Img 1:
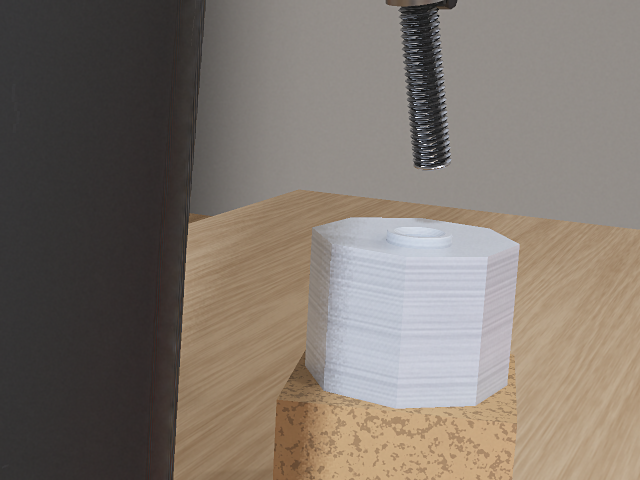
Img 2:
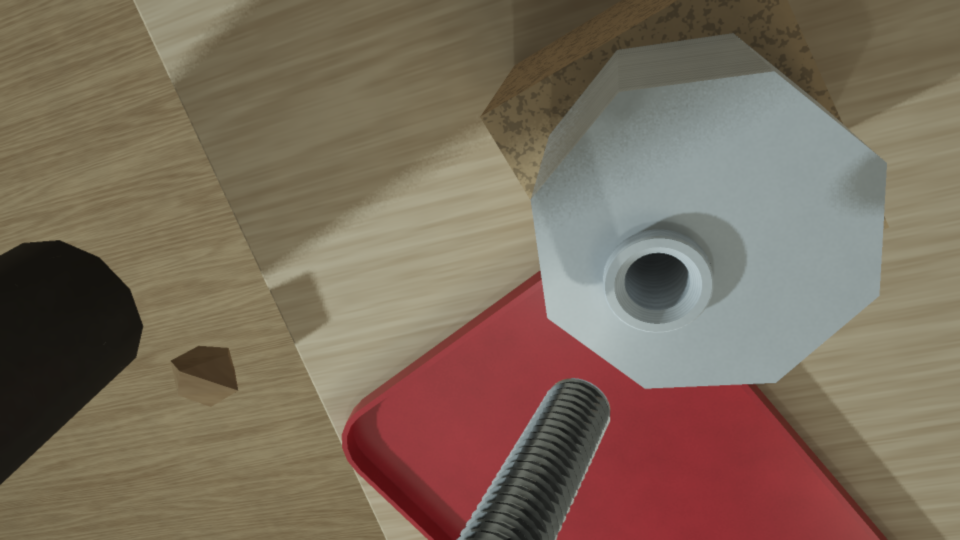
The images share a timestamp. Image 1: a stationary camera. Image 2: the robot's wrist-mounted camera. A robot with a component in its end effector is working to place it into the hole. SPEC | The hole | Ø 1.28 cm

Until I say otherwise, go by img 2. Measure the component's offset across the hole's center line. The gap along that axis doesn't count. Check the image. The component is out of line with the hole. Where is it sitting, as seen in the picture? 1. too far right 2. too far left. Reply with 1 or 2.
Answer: 2

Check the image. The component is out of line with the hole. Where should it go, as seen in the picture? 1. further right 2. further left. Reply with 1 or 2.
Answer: 1

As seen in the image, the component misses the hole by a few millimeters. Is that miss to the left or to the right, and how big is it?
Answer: To the left, 14.9 mm

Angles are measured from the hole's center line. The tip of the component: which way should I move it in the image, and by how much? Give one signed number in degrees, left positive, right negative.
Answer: 14.0°

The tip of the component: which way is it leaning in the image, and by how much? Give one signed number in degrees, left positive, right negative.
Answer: -14.0°

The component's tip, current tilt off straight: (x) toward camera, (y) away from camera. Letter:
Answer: y

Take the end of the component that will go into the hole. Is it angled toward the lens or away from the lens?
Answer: Away from the lens

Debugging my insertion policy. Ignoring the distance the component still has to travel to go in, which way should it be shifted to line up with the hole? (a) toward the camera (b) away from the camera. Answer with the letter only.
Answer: a

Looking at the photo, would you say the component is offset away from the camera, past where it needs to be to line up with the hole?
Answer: Yes

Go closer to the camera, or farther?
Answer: Closer.
